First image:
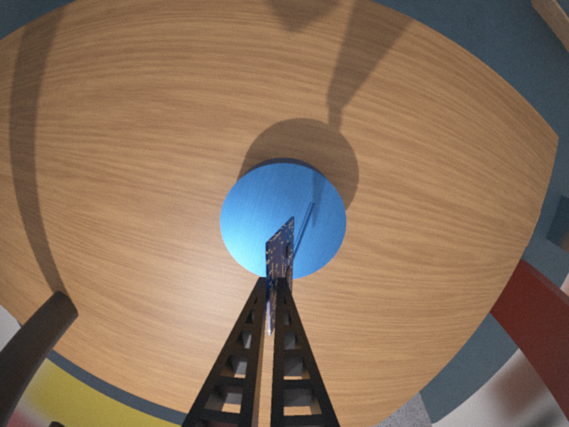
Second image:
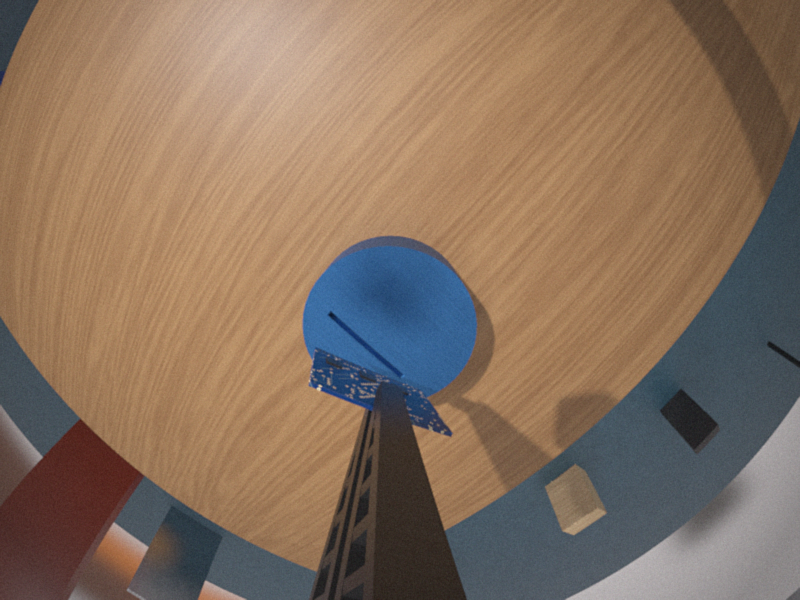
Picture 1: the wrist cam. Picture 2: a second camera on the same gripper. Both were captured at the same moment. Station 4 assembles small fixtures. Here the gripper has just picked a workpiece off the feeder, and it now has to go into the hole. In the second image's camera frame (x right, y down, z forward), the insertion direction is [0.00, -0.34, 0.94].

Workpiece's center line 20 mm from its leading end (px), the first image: [281, 274]
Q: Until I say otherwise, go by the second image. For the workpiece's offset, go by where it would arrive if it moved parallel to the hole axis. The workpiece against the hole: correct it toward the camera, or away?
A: away
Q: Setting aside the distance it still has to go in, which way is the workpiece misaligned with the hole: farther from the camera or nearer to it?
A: Nearer
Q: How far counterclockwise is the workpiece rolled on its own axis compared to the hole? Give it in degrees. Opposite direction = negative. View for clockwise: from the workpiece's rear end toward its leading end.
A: 18
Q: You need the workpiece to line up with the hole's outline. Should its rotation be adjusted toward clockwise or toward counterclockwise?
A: It should be adjusted toward clockwise.
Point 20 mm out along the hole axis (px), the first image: [302, 250]
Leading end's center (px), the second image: [369, 371]
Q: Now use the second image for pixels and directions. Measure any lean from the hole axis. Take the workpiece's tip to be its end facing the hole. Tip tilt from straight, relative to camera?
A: 15° away from the camera.
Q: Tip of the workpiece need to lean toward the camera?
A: Yes
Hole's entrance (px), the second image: [366, 347]
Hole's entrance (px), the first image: [300, 236]
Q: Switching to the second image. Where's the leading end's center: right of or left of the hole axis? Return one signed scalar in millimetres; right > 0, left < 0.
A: 3.5
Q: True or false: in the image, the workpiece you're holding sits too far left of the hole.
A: False
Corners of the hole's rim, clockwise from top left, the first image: [310, 203], [314, 204], [290, 266], [287, 265]
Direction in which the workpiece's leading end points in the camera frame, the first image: [0.29, -0.26, 0.92]
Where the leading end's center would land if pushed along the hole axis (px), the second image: [375, 338]
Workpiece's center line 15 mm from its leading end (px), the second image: [374, 384]
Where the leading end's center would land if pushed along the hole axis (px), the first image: [290, 234]
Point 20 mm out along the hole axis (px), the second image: [362, 367]
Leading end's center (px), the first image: [292, 257]
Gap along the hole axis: 31.6 mm
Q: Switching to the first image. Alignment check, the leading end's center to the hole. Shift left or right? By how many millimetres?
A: 6.4 mm right
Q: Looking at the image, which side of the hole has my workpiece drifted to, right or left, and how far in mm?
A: Left, 6.4 mm
